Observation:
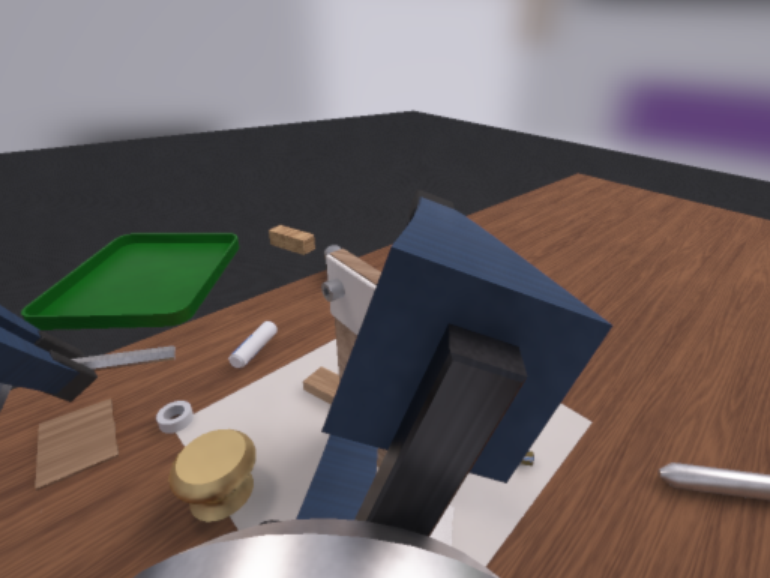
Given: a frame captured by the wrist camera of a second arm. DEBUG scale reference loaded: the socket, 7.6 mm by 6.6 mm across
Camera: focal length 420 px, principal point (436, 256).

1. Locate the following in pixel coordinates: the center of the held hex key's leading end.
(174, 352)
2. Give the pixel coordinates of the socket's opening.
(326, 292)
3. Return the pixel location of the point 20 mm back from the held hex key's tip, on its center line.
(124, 359)
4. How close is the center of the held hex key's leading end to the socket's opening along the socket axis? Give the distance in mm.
85.8 mm
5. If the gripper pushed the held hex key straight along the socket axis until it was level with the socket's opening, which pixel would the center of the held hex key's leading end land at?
(326, 293)
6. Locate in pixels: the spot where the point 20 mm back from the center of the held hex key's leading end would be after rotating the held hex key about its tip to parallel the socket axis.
(127, 371)
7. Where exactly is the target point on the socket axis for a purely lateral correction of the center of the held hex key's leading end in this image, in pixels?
(174, 351)
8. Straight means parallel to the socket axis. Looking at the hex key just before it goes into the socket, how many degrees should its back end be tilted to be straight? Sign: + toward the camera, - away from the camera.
+7°
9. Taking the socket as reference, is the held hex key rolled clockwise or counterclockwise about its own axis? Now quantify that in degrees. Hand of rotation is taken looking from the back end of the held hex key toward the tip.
Can't tell exactly from this view: somewhere between 9 deg clockwise and 41 deg counterclockwise. A closer look or another angle would help.
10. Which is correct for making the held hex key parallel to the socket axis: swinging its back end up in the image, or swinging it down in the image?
Down
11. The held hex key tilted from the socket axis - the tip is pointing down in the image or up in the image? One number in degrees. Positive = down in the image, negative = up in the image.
16
